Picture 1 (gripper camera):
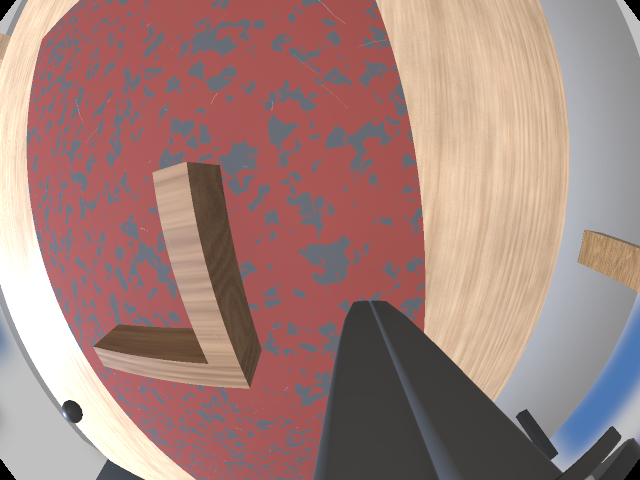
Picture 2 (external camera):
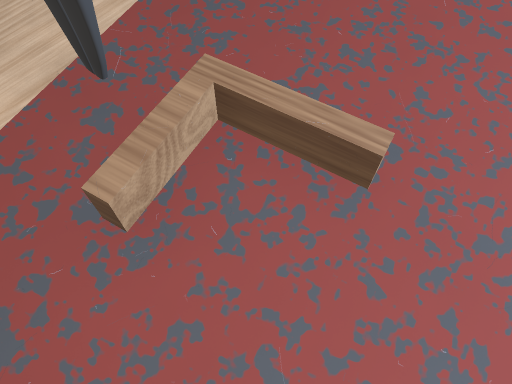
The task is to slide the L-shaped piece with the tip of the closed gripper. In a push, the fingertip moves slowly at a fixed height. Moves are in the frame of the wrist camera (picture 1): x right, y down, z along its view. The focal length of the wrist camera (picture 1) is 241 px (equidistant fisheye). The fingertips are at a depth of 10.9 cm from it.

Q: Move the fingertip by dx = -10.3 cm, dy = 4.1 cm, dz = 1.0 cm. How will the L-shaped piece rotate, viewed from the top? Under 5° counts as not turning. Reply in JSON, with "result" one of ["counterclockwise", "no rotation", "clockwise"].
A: {"result": "clockwise"}

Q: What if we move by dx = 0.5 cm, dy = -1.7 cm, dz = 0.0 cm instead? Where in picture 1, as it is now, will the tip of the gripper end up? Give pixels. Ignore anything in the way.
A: (380, 267)
